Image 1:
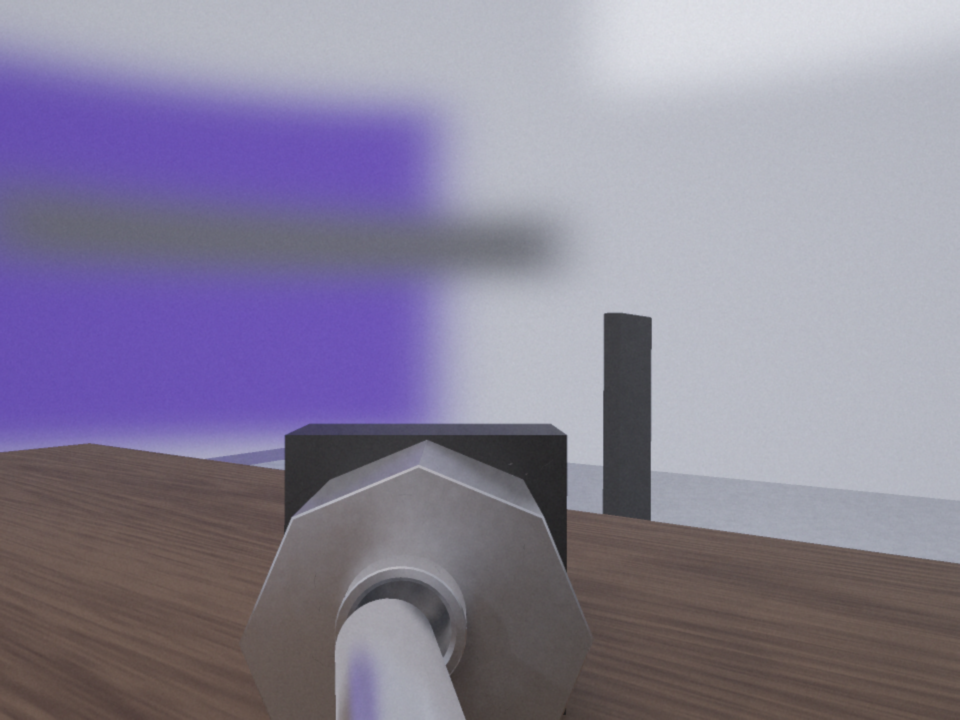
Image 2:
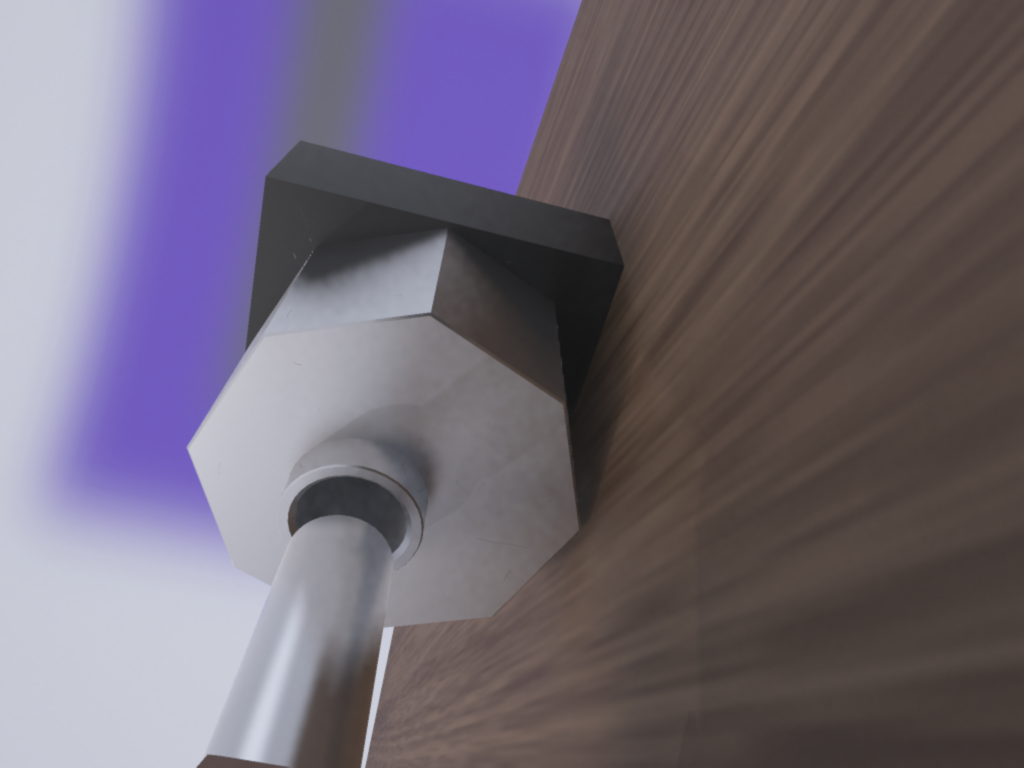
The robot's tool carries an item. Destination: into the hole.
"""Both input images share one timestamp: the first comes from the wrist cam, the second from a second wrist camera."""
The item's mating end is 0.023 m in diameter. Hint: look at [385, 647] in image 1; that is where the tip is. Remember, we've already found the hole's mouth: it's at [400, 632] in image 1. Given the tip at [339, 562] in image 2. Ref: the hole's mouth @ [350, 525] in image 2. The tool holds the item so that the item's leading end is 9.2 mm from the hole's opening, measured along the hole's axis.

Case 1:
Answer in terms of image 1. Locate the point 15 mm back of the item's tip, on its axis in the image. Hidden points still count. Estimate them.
[391, 677]
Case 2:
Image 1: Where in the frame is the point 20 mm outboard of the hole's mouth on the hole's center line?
[393, 670]
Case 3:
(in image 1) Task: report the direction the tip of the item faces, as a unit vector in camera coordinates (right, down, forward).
[-0.21, -0.01, 0.98]
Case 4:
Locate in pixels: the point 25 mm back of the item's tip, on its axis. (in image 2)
[319, 634]
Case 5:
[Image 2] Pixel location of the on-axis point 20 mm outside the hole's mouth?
[333, 588]
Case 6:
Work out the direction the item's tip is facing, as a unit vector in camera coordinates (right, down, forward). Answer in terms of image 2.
[-0.05, -0.33, 0.94]
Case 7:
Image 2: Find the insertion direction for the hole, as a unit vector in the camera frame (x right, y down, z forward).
[0.00, -0.49, 0.87]
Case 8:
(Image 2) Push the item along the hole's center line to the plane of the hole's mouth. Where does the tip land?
[346, 535]
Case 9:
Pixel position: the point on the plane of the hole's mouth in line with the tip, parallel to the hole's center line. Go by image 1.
[389, 632]
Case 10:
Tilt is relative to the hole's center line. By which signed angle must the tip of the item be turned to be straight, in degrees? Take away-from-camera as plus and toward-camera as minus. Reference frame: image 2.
-10°
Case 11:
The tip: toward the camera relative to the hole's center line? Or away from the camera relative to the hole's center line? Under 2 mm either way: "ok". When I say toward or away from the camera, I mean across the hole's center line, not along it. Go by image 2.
away
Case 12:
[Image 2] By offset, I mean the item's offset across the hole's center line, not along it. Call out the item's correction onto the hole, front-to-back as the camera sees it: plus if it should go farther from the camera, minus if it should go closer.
-2.8 mm
